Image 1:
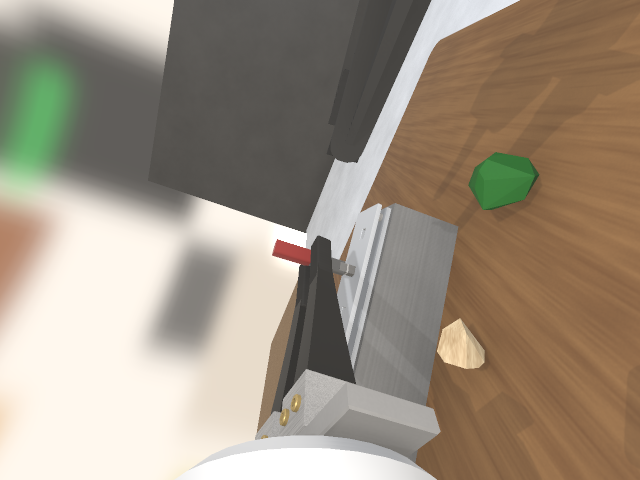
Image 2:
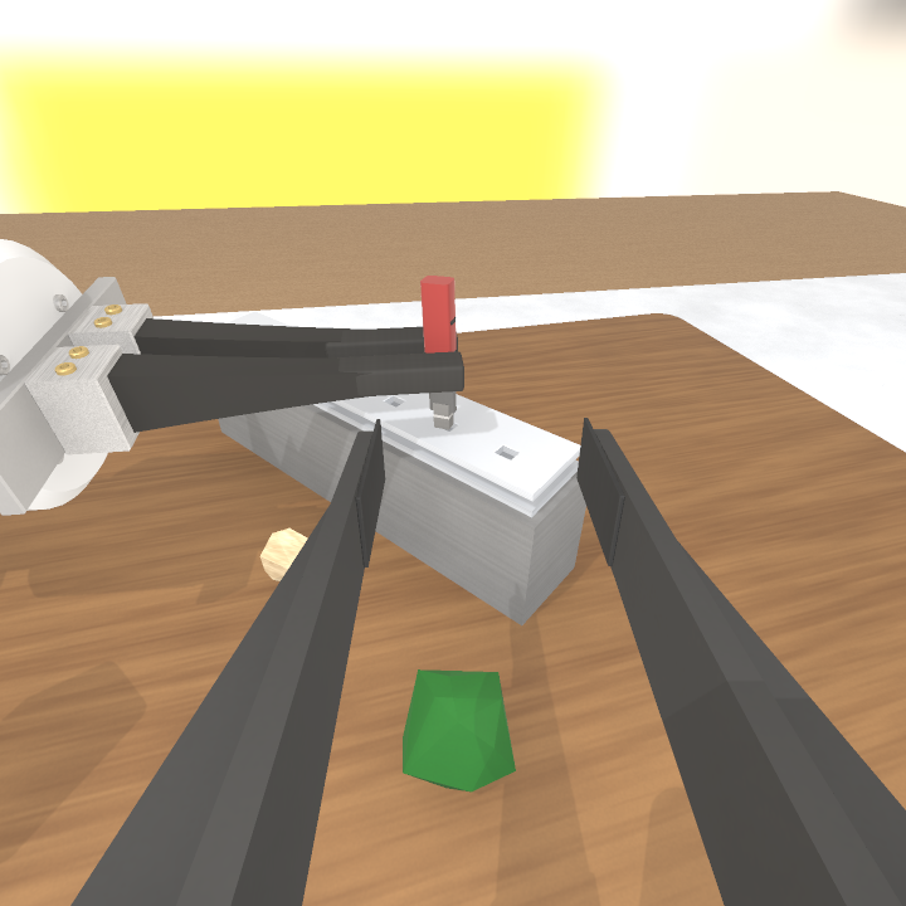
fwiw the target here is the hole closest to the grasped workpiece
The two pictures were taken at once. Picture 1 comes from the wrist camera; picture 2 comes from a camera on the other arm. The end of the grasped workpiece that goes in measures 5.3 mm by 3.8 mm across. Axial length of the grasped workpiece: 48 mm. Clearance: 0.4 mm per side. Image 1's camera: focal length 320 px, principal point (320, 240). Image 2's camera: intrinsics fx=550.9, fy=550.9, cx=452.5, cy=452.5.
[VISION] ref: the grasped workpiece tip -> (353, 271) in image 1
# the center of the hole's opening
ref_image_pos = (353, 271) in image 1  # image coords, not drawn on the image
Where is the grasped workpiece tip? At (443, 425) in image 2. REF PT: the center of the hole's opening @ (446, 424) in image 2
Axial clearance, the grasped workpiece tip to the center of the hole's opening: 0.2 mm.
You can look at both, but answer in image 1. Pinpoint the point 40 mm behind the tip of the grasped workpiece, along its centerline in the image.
(287, 251)
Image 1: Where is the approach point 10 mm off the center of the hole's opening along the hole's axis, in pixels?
(337, 266)
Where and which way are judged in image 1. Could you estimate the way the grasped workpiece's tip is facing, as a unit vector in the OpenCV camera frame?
[0.93, 0.30, 0.21]
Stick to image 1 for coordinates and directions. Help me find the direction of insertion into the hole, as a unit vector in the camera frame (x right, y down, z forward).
[0.91, 0.33, 0.25]
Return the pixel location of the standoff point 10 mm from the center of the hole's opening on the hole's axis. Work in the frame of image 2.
(445, 398)
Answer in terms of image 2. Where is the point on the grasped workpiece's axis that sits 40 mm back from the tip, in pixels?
(438, 306)
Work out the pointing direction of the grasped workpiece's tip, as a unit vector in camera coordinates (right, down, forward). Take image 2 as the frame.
[0.03, 0.81, 0.58]
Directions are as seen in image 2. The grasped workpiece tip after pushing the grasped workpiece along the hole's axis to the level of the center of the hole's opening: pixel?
(444, 426)
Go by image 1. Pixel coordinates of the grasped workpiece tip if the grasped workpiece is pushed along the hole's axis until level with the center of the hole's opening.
(353, 271)
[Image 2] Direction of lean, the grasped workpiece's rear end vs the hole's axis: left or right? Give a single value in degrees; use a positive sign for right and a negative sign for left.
1.0
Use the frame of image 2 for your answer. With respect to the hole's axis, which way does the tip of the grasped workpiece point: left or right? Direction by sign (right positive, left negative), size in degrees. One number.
-1.0
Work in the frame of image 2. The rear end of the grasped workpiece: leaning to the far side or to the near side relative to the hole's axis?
Far side
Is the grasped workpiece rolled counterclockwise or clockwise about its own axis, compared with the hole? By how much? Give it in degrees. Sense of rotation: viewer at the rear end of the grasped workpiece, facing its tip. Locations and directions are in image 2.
Can't tell exactly from this view: probably between 2.0° clockwise and 29.0° counterclockwise. I'd look again from closer, or from another side.
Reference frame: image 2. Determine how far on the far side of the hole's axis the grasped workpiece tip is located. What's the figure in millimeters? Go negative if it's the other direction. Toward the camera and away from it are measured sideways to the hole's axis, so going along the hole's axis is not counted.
-1.0
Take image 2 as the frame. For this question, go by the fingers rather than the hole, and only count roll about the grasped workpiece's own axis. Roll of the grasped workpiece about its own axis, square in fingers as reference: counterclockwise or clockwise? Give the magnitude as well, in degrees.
Can't tell exactly from this view: somewhere between 40.0° clockwise and 8.0° clockwise. A closer look or another angle would help.
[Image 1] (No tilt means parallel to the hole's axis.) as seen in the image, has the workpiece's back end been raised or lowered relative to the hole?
it's been lowered.
